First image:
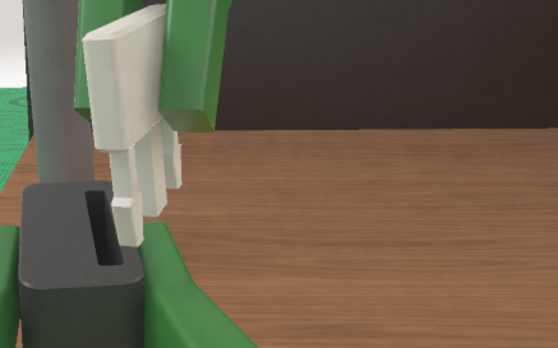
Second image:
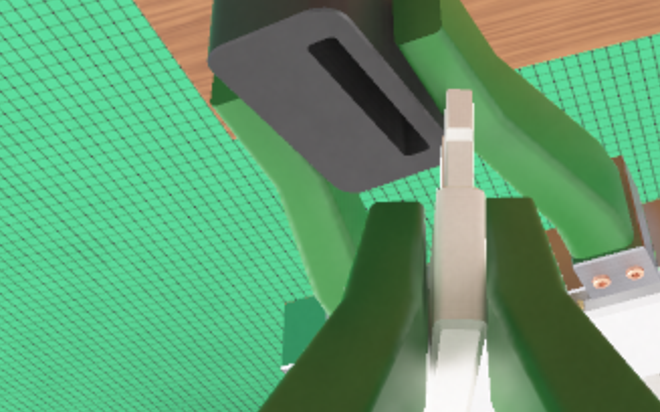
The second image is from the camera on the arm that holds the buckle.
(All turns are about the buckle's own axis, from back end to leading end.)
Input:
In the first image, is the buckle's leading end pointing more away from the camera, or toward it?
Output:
away
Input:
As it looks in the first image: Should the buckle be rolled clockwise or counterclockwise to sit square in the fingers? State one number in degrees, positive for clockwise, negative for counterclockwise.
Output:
-5
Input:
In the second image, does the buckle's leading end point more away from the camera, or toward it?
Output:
away
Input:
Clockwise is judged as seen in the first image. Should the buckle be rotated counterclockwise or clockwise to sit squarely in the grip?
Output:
counterclockwise
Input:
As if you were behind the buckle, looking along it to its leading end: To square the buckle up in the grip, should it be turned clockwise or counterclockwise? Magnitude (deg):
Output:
5 degrees counterclockwise
